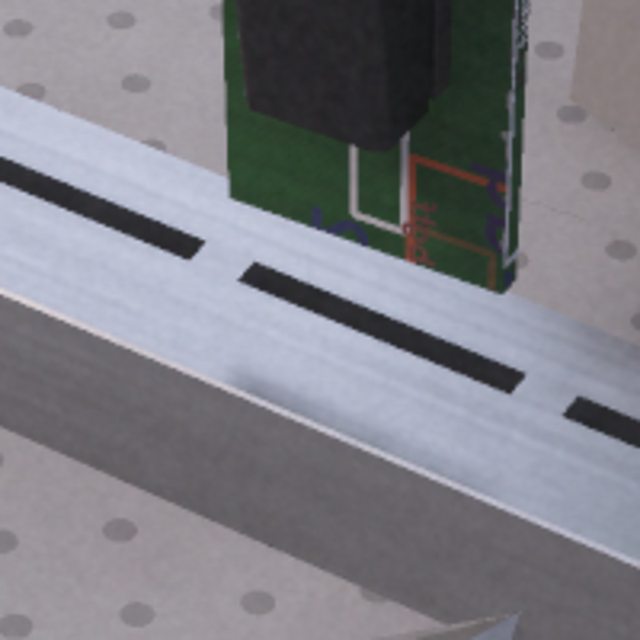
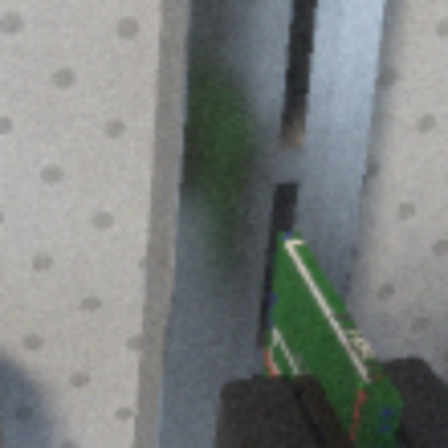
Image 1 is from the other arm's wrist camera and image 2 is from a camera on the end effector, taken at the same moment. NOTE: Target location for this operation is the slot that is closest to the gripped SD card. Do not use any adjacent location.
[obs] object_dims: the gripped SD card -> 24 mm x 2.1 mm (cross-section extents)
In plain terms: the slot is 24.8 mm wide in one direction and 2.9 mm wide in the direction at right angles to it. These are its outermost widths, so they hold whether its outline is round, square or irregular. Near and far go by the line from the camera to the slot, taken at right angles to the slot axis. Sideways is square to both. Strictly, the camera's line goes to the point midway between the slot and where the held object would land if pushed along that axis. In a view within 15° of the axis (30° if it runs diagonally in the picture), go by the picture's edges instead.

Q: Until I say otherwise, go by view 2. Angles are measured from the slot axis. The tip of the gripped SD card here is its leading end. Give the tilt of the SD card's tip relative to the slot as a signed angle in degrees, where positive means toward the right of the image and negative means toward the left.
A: -1.7°
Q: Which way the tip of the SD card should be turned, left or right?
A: It should be turned to the right.
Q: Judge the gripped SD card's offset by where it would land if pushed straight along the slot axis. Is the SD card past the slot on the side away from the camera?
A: No
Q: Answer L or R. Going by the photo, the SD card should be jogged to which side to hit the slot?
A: R
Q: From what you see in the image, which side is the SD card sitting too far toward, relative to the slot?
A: The left
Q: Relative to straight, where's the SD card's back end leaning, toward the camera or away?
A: It's leaning toward the camera.
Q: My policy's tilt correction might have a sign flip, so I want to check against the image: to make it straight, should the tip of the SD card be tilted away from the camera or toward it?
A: The tip should be tilted toward the camera.
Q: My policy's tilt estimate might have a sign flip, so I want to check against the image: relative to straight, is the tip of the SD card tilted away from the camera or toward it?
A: The tip is tilted away from the camera.
